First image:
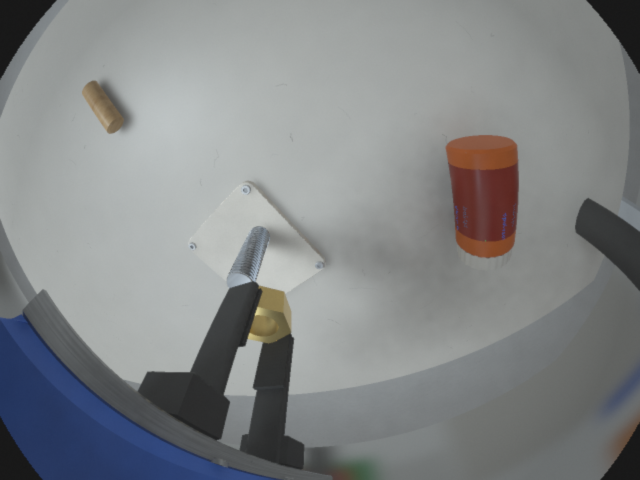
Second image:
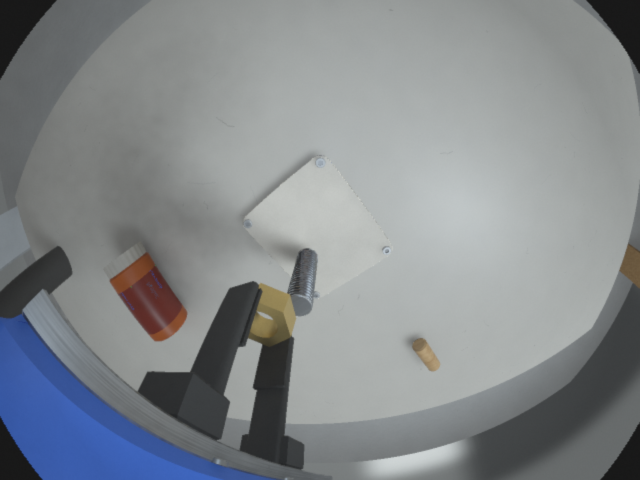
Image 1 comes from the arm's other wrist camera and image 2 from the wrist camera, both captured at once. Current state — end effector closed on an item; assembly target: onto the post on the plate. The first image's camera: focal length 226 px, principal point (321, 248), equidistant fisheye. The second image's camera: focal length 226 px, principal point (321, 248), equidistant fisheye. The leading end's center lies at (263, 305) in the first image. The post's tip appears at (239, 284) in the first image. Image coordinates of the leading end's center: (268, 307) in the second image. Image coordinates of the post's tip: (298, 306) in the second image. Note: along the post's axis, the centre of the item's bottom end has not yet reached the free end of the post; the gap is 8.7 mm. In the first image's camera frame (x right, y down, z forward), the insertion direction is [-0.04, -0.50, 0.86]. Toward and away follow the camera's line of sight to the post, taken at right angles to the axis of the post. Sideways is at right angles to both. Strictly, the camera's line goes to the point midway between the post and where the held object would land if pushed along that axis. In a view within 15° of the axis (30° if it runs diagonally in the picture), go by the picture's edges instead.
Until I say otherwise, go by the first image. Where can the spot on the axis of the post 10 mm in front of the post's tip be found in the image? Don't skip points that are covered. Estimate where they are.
(234, 297)
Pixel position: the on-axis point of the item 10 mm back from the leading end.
(261, 320)
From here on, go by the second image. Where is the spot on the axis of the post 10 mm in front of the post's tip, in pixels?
(295, 319)
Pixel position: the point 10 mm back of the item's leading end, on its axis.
(262, 320)
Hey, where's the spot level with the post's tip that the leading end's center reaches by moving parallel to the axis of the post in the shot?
(272, 296)
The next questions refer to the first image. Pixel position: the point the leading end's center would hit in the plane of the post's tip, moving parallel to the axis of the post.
(265, 293)
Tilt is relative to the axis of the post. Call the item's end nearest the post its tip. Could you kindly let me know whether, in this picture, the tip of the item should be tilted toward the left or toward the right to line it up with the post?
The tip should be tilted toward the right.
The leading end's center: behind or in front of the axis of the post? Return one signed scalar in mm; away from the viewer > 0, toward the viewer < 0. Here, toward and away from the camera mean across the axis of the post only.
0
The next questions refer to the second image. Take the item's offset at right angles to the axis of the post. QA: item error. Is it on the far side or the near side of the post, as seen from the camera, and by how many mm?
Near side, 2 mm
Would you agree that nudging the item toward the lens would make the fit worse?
Yes
